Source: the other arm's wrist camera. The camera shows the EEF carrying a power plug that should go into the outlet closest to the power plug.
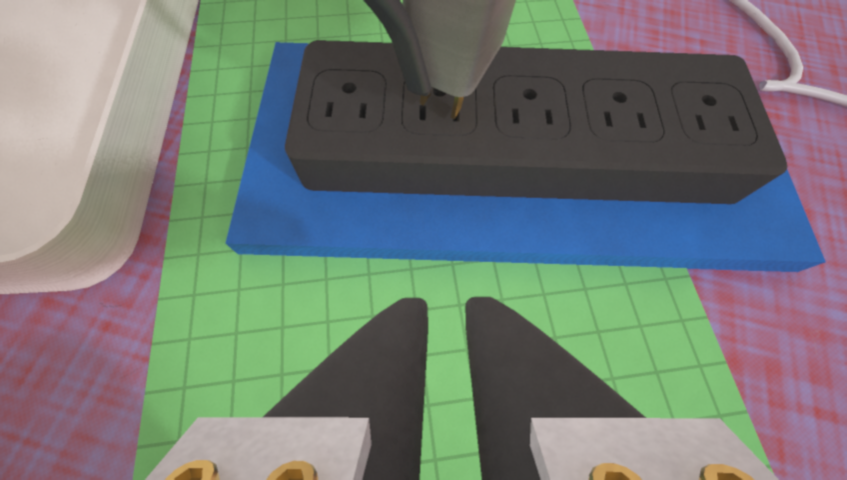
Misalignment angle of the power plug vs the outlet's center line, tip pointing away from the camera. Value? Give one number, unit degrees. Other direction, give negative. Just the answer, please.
0
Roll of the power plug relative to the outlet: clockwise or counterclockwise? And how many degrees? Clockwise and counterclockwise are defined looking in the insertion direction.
Clockwise, 25°
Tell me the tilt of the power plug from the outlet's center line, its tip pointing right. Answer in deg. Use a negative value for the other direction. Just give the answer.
-3
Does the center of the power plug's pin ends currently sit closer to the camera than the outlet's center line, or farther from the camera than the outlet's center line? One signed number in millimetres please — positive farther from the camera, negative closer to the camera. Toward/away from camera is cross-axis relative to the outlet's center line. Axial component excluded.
0
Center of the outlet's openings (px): (439, 102)
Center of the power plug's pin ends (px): (446, 97)
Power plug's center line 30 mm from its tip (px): (458, 25)
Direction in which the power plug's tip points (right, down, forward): [-0.07, 0.40, 0.92]
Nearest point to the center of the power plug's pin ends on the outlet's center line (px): (439, 97)
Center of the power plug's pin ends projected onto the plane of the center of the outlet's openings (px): (445, 102)
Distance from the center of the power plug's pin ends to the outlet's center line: 2 mm
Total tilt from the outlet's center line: 3°
